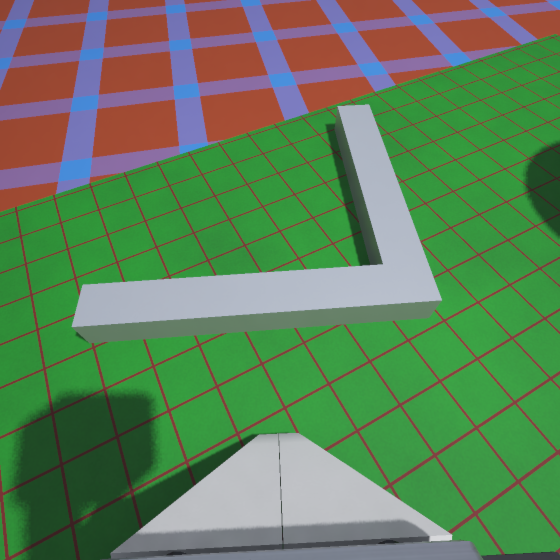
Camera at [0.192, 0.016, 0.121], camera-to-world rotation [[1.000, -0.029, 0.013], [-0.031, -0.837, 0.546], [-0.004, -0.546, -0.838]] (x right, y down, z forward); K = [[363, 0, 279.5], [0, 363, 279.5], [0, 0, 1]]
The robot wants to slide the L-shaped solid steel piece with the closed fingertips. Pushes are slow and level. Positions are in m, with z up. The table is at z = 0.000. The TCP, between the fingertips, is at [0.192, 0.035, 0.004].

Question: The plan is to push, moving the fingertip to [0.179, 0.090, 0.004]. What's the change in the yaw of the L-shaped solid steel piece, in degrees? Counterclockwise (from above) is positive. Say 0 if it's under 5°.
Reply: -10
